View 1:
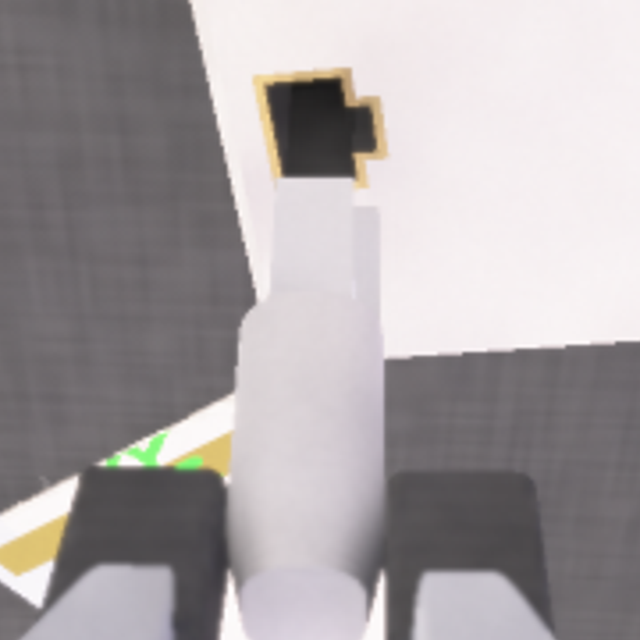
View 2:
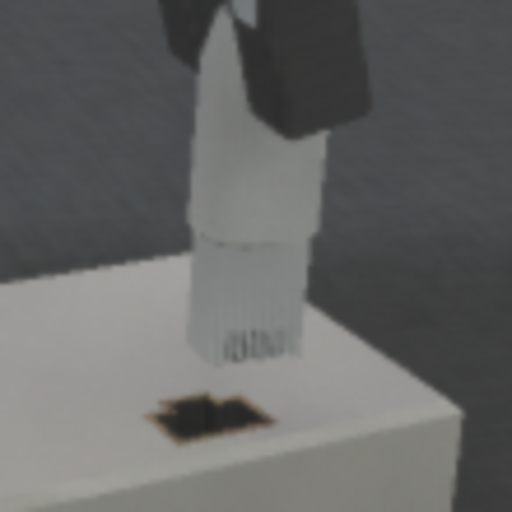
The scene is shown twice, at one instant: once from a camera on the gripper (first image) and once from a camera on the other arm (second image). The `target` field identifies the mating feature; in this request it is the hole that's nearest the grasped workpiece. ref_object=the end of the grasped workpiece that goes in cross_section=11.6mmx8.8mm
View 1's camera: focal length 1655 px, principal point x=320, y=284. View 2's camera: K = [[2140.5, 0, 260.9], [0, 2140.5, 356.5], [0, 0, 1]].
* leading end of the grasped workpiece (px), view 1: x=316, y=225
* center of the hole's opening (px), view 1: x=312, y=133
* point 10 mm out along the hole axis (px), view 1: x=307, y=206
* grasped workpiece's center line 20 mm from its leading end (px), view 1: x=310, y=396
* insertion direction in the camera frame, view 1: [0.04, -0.68, 0.73]
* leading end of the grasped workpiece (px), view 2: x=242, y=350
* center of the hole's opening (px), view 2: x=210, y=419
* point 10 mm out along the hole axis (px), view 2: x=215, y=341
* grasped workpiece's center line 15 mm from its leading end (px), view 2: x=252, y=229
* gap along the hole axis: 0.81 cm
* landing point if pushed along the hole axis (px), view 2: x=238, y=412
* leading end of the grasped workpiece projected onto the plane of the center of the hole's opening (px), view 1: x=319, y=166

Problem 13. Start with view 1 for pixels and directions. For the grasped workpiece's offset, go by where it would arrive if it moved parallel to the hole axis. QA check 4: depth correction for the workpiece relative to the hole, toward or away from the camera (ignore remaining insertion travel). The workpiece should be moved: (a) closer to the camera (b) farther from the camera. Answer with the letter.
a

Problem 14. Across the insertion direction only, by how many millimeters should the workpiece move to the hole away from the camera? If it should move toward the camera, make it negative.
-3.8 mm

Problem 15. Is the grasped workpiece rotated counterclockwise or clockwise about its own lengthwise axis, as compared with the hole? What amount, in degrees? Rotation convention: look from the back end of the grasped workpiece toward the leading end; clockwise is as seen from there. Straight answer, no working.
7° clockwise

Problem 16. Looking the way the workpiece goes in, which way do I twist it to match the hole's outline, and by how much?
Counterclockwise, 7°

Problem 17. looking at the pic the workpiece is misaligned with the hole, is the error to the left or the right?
to the right

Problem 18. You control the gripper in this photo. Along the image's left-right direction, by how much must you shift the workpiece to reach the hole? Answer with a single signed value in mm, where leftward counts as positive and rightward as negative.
+0.9 mm

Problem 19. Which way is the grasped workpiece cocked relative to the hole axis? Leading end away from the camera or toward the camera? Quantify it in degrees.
1° toward
